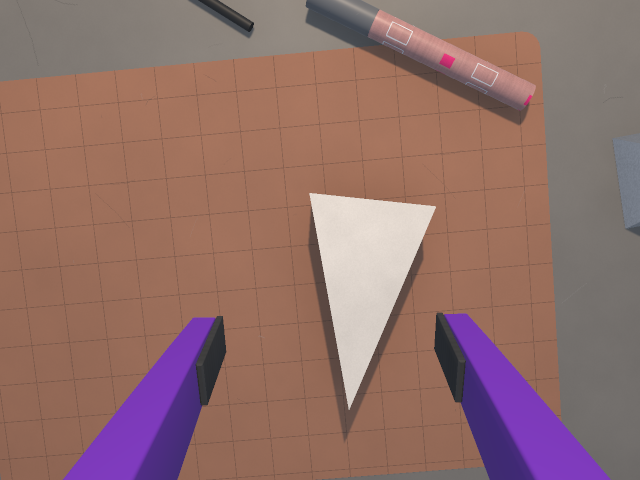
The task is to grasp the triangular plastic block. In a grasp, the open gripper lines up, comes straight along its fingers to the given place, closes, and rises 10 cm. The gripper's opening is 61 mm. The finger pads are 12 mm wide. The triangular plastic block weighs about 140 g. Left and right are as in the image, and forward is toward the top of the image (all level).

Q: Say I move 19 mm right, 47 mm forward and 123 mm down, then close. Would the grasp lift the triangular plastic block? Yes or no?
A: No

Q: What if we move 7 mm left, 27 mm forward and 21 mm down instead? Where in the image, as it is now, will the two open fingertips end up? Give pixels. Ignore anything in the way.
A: (216, 236) and (402, 233)

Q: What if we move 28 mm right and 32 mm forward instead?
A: (320, 222) and (535, 218)
